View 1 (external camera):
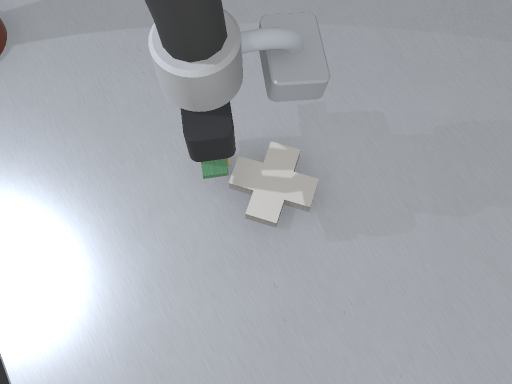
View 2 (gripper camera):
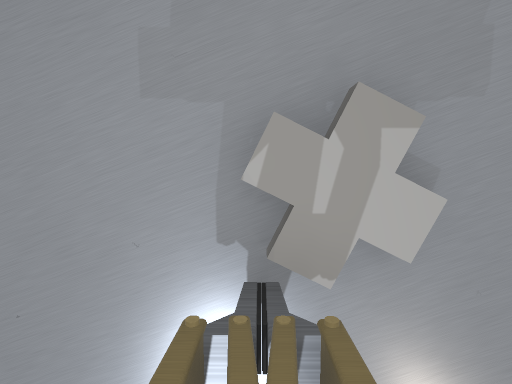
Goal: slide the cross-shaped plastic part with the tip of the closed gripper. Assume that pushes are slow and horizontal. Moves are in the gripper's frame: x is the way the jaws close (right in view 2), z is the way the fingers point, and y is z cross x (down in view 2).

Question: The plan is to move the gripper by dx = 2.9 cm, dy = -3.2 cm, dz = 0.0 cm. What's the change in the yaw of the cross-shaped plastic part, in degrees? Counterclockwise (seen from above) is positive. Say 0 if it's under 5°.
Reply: 15
